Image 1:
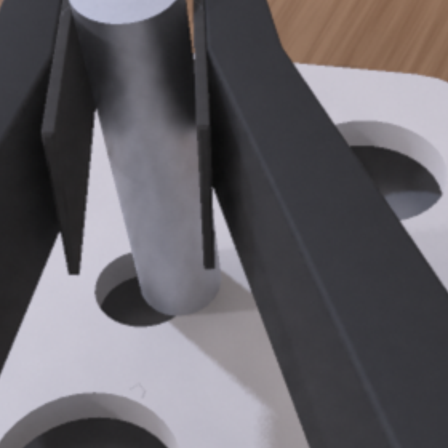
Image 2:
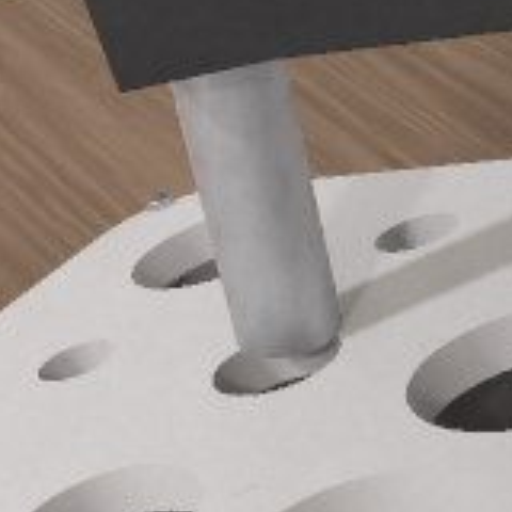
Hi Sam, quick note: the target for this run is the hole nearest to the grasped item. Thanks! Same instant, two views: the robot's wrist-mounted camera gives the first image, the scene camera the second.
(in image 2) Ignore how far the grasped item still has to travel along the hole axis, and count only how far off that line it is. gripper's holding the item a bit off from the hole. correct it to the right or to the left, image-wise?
to the left
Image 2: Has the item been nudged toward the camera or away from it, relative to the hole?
Away from it
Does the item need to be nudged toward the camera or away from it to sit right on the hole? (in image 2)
Toward it
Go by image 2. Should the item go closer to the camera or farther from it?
Closer
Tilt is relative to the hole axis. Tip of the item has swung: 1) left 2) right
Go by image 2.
1
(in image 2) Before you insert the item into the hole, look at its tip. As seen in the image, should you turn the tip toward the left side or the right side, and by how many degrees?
The right side, 6 degrees
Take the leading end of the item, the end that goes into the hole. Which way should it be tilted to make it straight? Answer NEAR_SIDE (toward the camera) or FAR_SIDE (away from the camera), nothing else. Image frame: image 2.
NEAR_SIDE
